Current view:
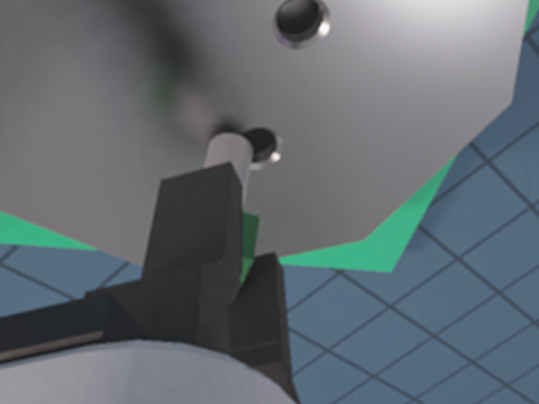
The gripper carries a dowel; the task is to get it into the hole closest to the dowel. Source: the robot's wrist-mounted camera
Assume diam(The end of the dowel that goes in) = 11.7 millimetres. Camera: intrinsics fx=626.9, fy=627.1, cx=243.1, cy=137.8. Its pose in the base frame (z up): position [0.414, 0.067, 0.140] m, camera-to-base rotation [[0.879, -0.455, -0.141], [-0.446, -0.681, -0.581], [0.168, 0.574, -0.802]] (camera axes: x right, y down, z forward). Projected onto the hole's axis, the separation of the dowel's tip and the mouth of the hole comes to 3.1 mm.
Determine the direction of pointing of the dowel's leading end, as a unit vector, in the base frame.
[0.31, -0.03, -0.95]
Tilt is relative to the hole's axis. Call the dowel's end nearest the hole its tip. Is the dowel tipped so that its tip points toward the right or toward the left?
Its tip points toward the right.
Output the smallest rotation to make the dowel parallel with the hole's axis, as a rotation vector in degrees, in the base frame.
[2, 18, 0]
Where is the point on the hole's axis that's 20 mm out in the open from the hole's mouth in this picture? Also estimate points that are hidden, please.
[272, 195]
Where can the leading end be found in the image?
[230, 149]
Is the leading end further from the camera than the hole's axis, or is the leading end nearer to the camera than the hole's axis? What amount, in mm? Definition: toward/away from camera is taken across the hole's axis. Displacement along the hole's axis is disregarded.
Nearer, 4.6 mm
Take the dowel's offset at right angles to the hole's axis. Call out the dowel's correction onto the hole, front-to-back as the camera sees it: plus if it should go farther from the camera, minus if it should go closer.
+4.6 mm
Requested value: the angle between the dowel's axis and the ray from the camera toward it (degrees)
44 deg
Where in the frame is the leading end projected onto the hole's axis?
[259, 155]
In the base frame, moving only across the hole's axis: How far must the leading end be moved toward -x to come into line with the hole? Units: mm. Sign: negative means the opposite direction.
-5.7
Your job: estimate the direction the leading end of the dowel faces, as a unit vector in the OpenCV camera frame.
[0.13, -0.66, 0.74]
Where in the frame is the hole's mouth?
[257, 149]
